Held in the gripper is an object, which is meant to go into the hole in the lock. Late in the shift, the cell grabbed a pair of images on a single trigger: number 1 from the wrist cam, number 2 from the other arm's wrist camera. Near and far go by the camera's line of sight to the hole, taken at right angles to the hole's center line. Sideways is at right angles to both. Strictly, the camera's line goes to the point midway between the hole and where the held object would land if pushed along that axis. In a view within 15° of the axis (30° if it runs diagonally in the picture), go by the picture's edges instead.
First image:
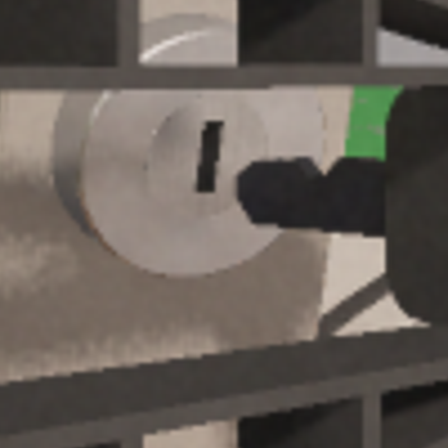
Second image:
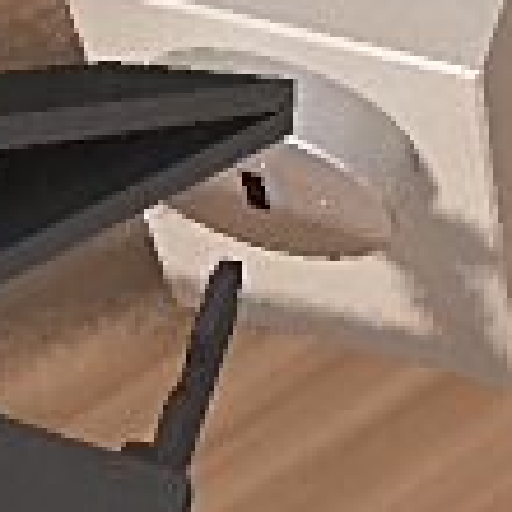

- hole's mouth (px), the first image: (208, 156)
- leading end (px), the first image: (243, 185)
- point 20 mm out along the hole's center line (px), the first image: (301, 216)
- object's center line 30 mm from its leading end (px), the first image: (430, 200)
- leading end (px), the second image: (231, 267)
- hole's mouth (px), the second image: (255, 190)
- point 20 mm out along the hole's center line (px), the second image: (182, 386)
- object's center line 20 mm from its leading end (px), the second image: (173, 445)
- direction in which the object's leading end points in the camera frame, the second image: [0.16, -0.66, 0.74]
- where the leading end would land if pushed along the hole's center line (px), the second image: (258, 195)
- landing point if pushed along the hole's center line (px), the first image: (210, 163)
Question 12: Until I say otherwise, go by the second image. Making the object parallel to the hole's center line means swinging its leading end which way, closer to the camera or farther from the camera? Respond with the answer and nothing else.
closer
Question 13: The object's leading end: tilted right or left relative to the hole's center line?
left
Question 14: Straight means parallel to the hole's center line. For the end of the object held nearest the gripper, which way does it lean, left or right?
right
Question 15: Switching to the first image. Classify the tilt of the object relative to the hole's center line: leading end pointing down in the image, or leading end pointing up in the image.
down
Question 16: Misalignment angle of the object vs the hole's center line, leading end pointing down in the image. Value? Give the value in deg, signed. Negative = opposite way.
16
